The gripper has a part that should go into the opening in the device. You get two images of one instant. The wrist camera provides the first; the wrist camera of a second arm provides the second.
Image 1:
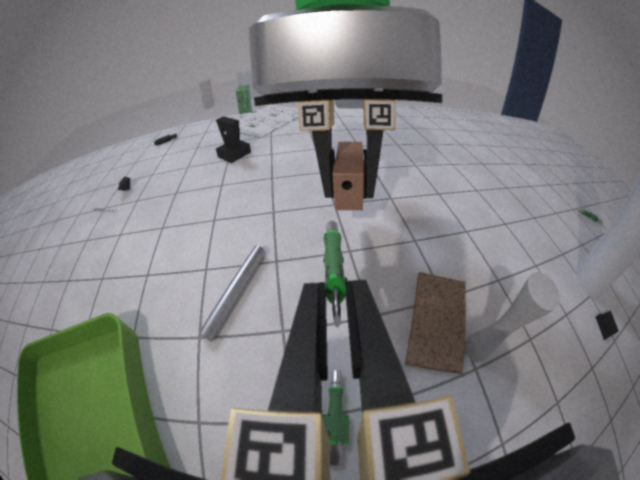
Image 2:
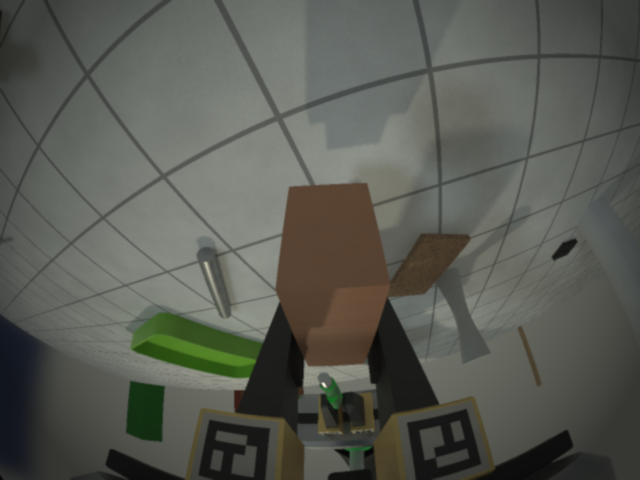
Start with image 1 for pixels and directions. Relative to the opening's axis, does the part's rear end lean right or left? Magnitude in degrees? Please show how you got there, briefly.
Leading end at (331, 225)
50 mm back along its center line: (336, 311)
If it were straight, that would be at (317, 322)
The difference has a component of 17.7 px right
At about 3.06 px/mm, that's 17.7 / 3.06 = 5.8 mm
Its rear end leans asin(5.8 / 50) = 7° that way, so its leading end points left
So: right, 7 deg

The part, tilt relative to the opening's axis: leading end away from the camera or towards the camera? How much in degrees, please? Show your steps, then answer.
Leading end at (331, 225)
50 mm back along its center line: (336, 311)
If it were straight, that would be at (317, 322)
The difference has a component of 11.0 px towards the camera
At about 1.4 px/mm, that's 11.0 / 1.4 = 7.9 mm
Its rear end leans asin(7.9 / 50) = 9° that way, so its leading end points away from the camera
So: away, 9 deg

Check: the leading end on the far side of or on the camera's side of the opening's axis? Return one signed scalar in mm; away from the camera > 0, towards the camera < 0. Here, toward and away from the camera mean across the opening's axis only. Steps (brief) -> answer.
Image 1: leading end at (331, 225), opening at (346, 185)
Image 2: leading end at (323, 377), opening at (332, 344)
Let g be the gap along the axis, d the offset away from image 1's camera, and s the offset to the right in image 1
s ≈ -5.7 mm
In image 1 it looks 19.3 mm out along the axis: 0.53 g + 0.85 d + 0.03 s = 19.3
In image 2 it looks 16.1 mm out along the axis: 0.32 g - 0.94 d - 0.09 s = 16.1
Solving: g = 41.0 mm, d = -2.6 mm
So: -2.6
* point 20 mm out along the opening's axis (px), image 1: (345, 205)
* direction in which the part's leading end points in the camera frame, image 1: [-0.01, -0.54, 0.84]
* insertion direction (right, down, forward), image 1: [0.11, -0.66, 0.74]
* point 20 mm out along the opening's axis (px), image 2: (333, 359)
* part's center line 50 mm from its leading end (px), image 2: (338, 401)
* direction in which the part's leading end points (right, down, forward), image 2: [-0.18, -0.79, -0.58]
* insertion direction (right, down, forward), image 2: [-0.05, -0.71, -0.70]
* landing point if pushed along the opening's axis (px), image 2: (317, 354)
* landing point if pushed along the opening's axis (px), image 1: (337, 180)

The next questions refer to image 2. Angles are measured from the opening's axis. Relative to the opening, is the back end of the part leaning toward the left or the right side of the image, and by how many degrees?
Toward the right side, 7 degrees

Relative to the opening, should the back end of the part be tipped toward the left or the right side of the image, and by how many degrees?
Toward the left side, 7 degrees

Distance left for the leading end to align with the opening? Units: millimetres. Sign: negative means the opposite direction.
-5.7

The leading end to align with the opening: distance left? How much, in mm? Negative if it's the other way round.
-5.7
